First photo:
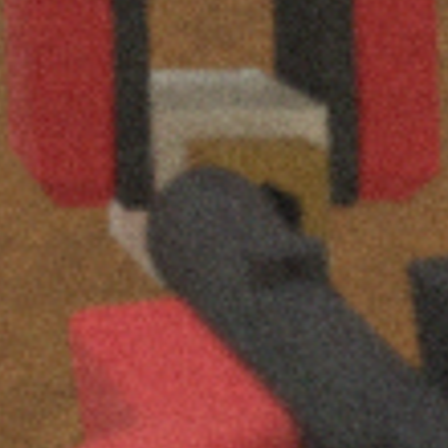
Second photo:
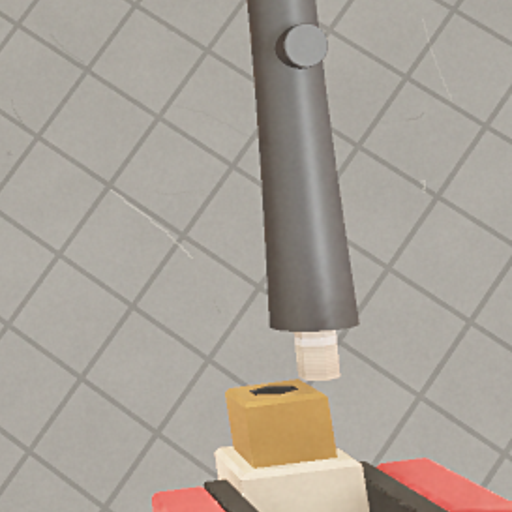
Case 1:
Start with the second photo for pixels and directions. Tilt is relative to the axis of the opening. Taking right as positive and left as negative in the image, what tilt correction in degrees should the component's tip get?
3°
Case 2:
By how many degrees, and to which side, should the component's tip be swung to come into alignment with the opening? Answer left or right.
3 degrees, right
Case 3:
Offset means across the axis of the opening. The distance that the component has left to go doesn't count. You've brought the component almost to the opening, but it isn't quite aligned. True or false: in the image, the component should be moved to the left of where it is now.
True
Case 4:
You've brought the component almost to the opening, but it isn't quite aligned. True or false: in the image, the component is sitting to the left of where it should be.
False
